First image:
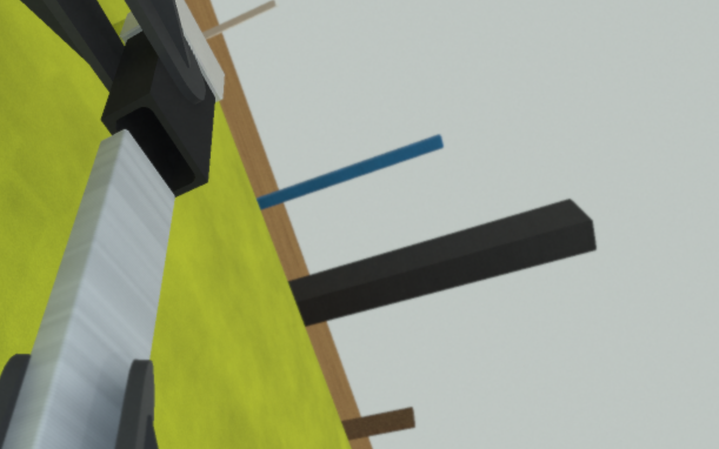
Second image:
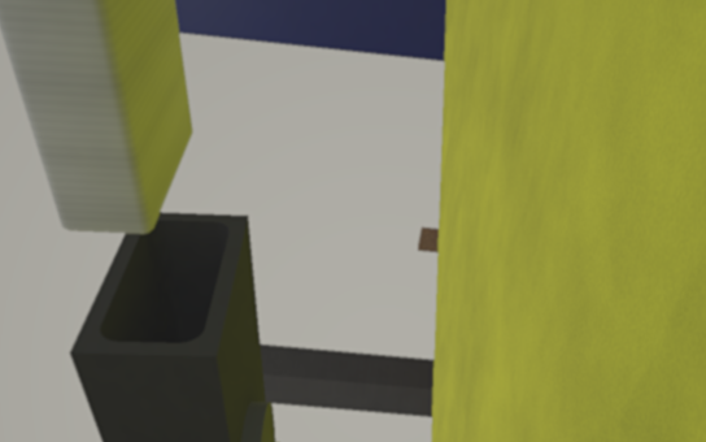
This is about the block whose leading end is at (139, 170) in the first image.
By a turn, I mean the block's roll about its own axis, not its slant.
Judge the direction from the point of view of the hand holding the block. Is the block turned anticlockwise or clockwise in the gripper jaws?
Anticlockwise
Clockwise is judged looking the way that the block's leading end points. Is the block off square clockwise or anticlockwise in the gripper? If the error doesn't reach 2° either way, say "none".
Anticlockwise
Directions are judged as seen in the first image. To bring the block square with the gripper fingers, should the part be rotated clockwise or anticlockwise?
Clockwise
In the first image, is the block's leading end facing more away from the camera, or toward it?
Away
